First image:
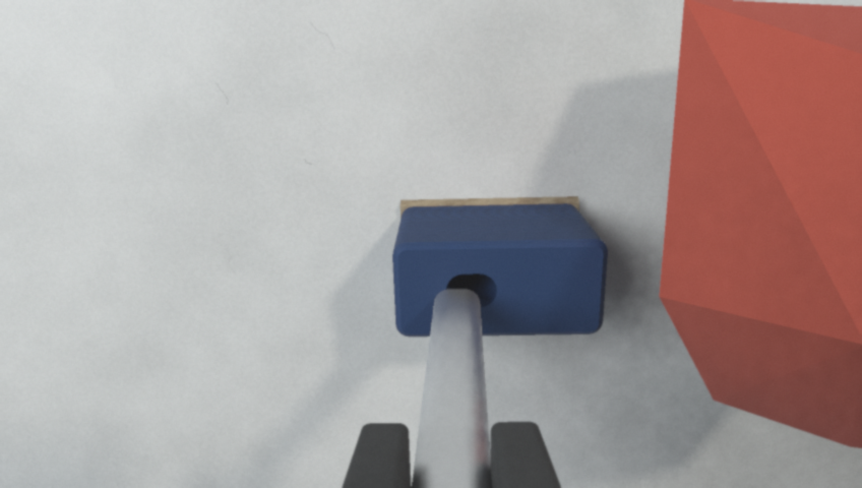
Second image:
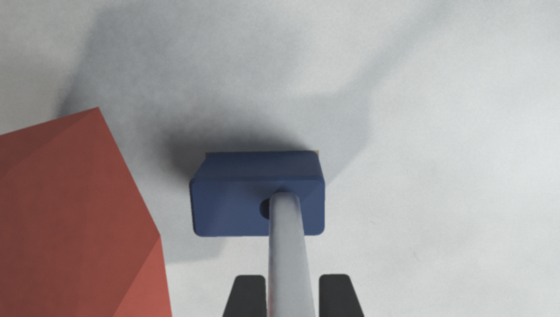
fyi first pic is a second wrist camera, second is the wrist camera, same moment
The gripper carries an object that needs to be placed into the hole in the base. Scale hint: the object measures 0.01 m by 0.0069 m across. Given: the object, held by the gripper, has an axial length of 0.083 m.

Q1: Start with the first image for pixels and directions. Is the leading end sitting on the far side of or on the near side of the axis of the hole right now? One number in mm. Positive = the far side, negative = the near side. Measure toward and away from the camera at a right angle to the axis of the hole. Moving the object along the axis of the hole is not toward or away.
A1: +2.6
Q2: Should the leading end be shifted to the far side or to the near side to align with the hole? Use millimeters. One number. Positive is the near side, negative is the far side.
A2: +2.6
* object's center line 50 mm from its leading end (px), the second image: (290, 300)
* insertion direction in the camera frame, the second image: [0.02, -0.29, 0.96]
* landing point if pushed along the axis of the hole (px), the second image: (284, 201)
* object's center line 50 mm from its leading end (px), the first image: (453, 437)
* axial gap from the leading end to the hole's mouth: 0.4 mm
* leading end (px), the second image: (284, 201)
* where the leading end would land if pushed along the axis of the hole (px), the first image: (456, 303)
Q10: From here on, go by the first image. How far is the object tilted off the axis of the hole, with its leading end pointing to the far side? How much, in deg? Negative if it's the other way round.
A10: +2
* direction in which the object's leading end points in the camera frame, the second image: [-0.01, -0.33, 0.94]
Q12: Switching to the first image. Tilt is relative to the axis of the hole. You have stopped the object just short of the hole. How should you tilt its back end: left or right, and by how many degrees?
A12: Right, 2°
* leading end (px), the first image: (457, 303)
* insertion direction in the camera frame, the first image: [0.02, -0.31, 0.95]
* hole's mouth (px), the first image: (471, 291)
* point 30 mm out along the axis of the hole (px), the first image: (479, 359)
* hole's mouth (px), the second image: (275, 209)
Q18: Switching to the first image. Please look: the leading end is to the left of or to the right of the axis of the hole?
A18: left
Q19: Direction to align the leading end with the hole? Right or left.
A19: right
